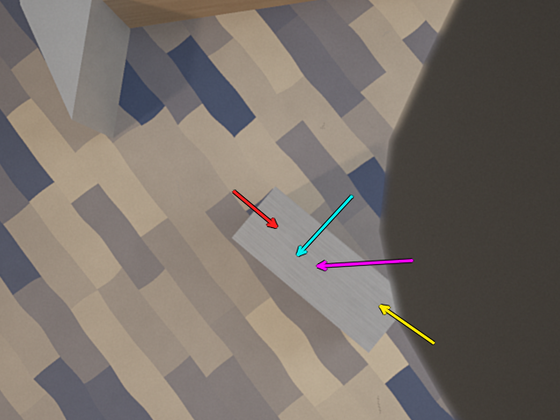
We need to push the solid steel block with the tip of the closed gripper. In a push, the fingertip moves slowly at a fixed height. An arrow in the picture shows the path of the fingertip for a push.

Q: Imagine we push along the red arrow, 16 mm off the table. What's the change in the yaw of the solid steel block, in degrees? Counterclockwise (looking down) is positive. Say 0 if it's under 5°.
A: 0
